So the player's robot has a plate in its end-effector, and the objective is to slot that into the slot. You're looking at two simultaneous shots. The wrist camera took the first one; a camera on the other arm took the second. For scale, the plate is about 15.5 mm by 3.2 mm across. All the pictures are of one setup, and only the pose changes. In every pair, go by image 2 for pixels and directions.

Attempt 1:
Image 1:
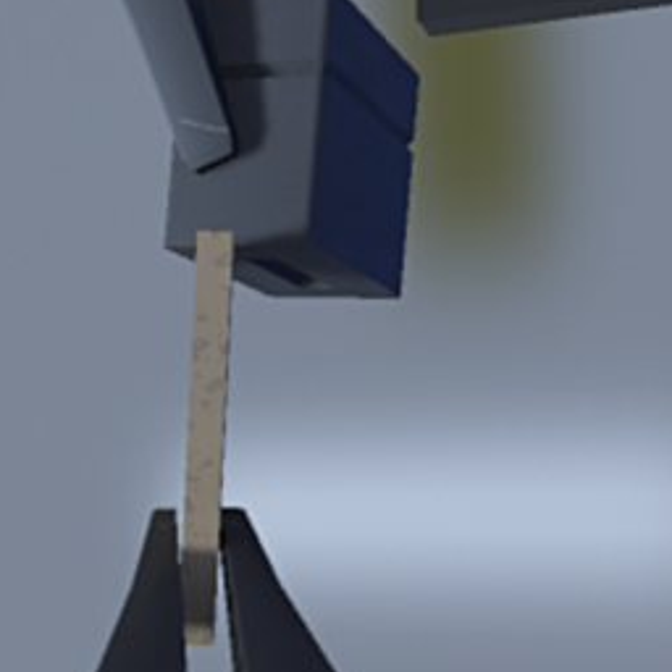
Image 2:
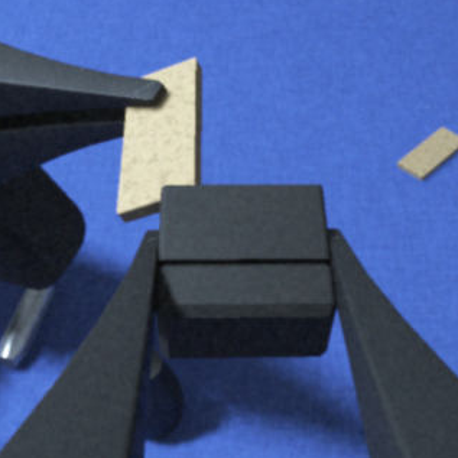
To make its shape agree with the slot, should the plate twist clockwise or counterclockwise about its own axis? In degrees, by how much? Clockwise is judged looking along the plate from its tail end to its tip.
counterclockwise, 24°
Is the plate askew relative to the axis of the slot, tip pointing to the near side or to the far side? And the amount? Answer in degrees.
near side, 2°
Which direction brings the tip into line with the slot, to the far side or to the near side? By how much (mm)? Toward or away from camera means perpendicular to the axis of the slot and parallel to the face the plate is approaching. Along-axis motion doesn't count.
far side, 1.2 mm
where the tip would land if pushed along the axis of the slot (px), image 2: (158, 208)
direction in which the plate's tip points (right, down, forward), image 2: [0.02, 0.77, -0.63]

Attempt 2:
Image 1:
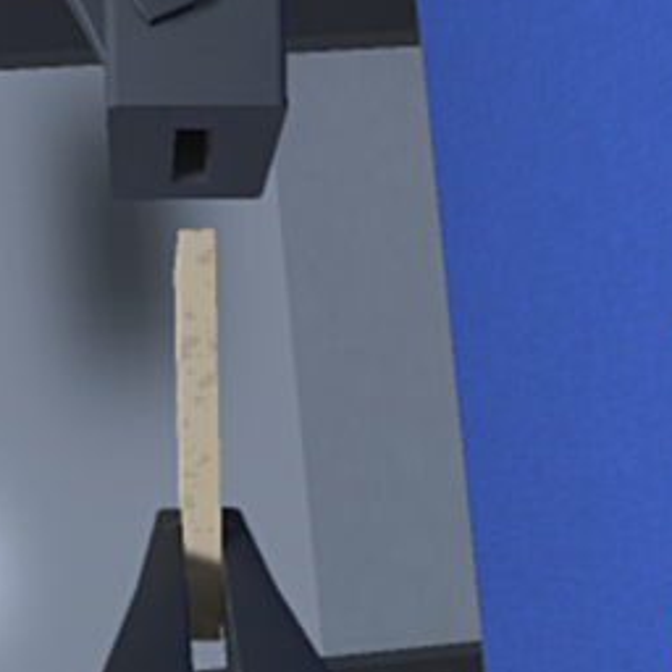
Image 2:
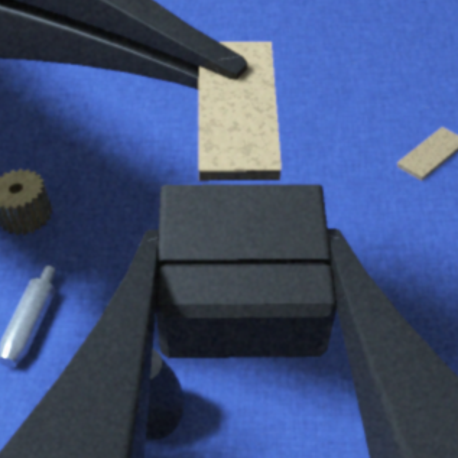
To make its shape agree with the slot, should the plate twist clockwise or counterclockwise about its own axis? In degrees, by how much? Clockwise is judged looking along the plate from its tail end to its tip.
0°
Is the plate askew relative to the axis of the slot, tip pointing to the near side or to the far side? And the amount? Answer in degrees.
0°
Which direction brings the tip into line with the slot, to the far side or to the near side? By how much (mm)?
0.0 mm
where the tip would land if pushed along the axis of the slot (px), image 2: (241, 213)
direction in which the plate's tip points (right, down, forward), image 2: [0.01, 0.80, -0.60]
